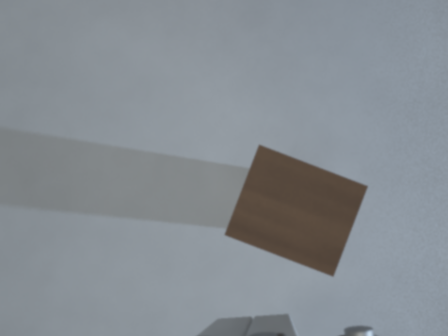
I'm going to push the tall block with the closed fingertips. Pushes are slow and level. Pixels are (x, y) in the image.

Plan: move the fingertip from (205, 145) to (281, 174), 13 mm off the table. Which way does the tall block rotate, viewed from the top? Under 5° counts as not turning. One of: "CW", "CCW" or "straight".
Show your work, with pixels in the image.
In the image, it goes mostly right.
The center of mass is at (293, 206).
The push's line passes above the center of mass.
Pushing right, above the center of mass, turns it clockwise.
Answer: CW
